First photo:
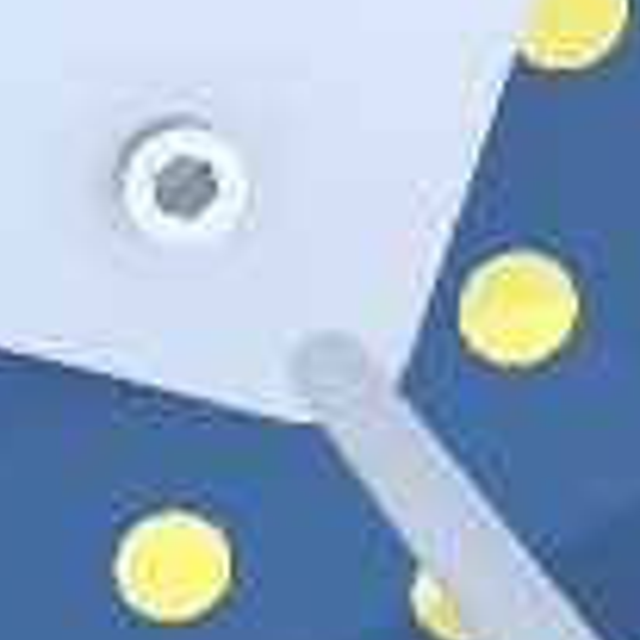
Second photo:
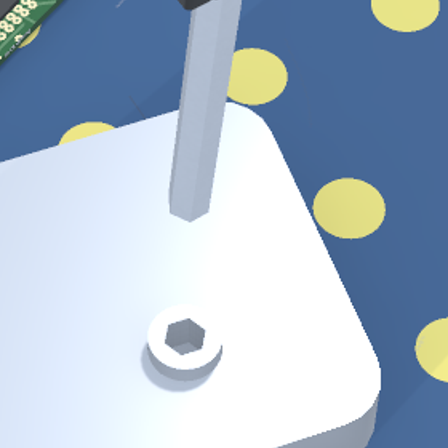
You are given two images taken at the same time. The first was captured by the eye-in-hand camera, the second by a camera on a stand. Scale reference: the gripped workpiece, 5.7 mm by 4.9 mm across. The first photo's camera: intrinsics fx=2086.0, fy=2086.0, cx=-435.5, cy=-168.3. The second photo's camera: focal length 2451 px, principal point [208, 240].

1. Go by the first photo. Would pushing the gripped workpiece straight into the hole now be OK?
No. Swing the gripped workpiece's rear end 4.7° up in the image, pivoting on its tip. Roll it 14.2° clockwise, as seen from its rear end. Move the gripped workpiece 0.8 mm up in the image. Then push it straight in.
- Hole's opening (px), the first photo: [185, 187]
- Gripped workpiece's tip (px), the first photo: [324, 362]
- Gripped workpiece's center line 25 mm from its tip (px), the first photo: [486, 576]
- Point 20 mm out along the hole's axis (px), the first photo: [260, 274]
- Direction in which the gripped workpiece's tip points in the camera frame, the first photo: [-0.01, -0.24, 0.97]
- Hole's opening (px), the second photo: [185, 336]
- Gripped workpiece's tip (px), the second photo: [188, 204]
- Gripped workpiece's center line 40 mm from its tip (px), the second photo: [213, 25]
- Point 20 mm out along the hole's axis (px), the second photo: [185, 260]
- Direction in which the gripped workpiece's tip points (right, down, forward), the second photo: [-0.08, 0.49, 0.87]
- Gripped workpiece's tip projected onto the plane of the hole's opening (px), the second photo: [187, 341]
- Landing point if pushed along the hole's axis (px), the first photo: [182, 195]

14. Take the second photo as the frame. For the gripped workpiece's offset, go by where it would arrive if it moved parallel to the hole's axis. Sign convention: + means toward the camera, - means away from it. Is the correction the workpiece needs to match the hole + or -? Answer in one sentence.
The correction is -.

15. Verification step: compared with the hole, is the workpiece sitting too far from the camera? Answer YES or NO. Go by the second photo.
NO

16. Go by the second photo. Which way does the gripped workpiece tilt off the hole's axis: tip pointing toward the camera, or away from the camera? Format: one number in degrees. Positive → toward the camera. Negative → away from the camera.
-3.0

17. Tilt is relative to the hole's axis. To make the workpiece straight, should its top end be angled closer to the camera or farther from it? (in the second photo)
It should be angled farther from the camera.
